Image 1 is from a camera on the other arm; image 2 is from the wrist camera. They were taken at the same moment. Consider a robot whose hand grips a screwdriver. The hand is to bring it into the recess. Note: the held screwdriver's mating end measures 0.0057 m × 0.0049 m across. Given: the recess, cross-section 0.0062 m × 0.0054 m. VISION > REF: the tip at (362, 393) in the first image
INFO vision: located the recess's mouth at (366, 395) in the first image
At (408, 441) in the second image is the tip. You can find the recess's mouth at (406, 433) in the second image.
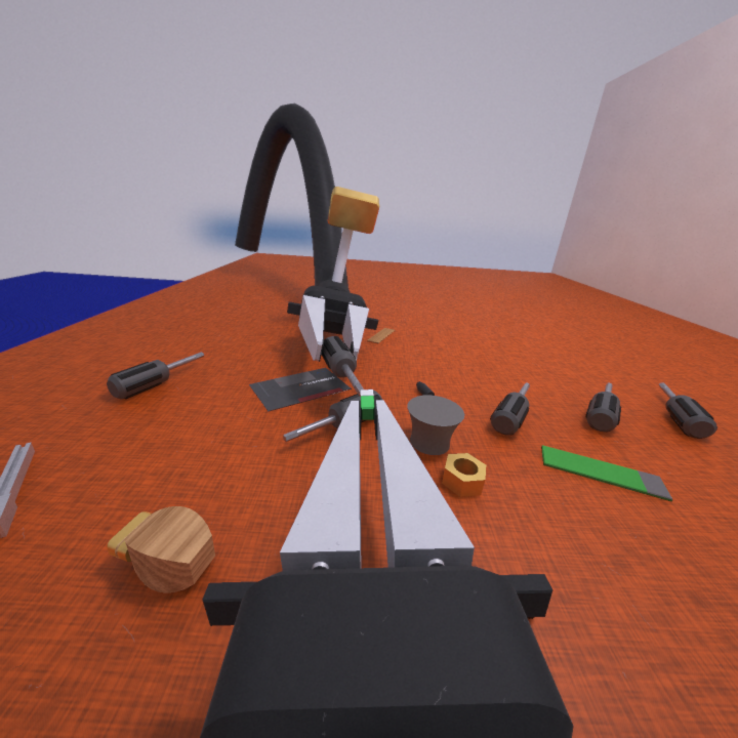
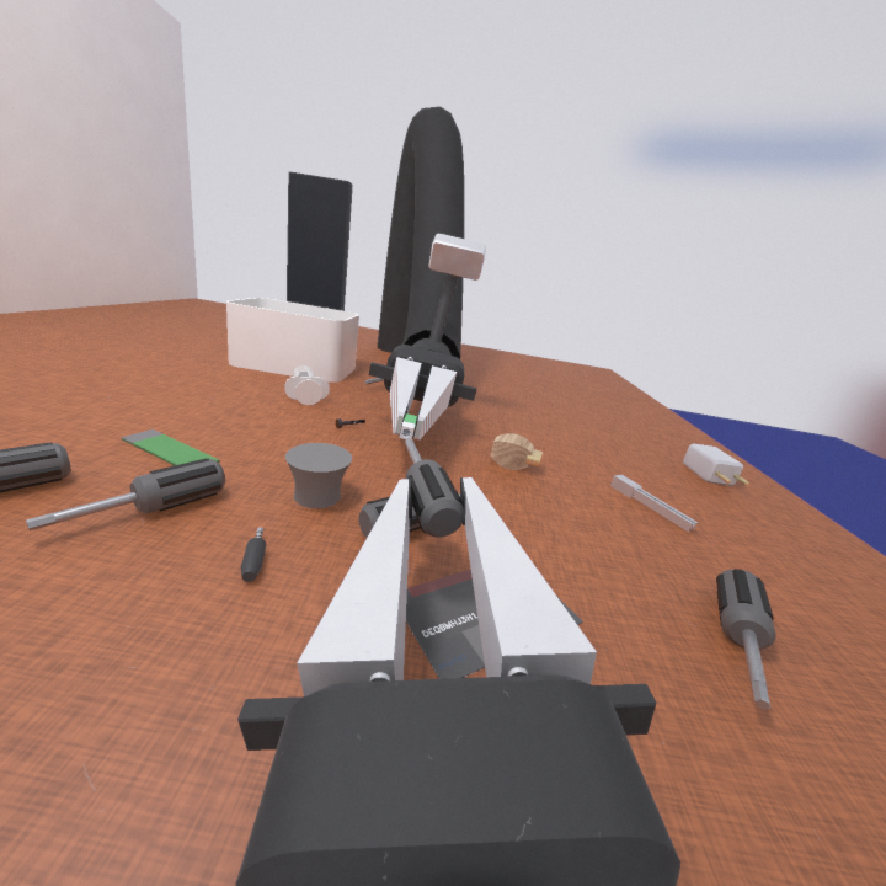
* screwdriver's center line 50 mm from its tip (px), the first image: (343, 364)
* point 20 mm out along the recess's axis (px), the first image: (366, 383)
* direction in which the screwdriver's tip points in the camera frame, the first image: [0.32, 0.40, -0.86]
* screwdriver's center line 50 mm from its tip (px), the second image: (425, 479)
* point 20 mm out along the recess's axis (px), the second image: (402, 445)
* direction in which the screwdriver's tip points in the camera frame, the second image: [-0.25, -0.40, 0.88]
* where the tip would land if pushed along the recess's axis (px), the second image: (410, 437)
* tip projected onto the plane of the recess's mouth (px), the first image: (362, 399)
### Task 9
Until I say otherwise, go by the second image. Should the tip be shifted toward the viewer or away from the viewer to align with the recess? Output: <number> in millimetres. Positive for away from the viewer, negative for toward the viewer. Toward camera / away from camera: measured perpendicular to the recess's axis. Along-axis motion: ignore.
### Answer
-2.1
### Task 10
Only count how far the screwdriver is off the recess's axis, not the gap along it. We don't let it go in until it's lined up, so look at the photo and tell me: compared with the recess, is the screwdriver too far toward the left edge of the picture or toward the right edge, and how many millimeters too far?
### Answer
Toward the right edge, 3.1 mm
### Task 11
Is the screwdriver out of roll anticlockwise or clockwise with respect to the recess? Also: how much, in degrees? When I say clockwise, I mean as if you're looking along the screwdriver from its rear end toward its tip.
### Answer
Can't tell exactly from this view: probably between 10 degrees clockwise and 22 degrees anticlockwise. I'd look again from closer, or from another side.
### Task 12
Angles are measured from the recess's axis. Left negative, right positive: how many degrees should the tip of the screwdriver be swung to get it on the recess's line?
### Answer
17°
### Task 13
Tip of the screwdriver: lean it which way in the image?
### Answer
Right
